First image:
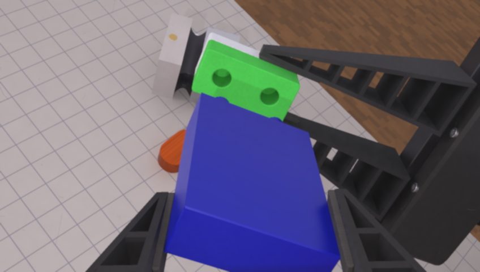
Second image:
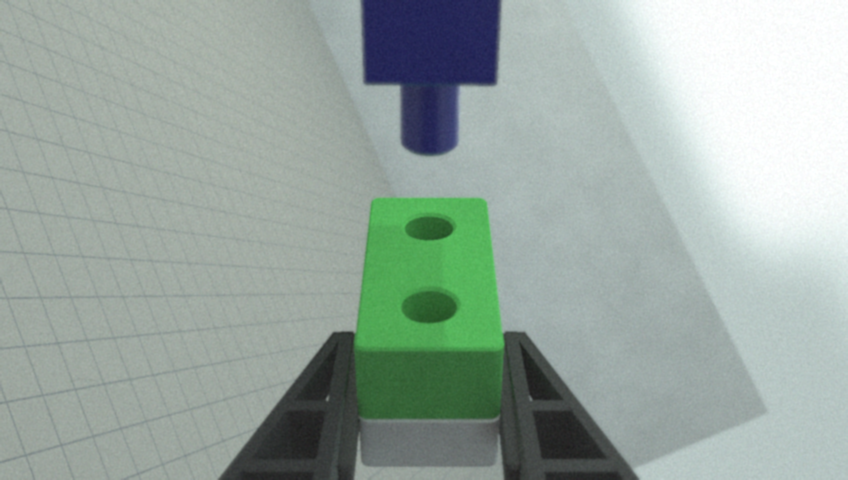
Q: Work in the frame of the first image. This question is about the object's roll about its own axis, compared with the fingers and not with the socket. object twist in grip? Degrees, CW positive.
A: +24.2°
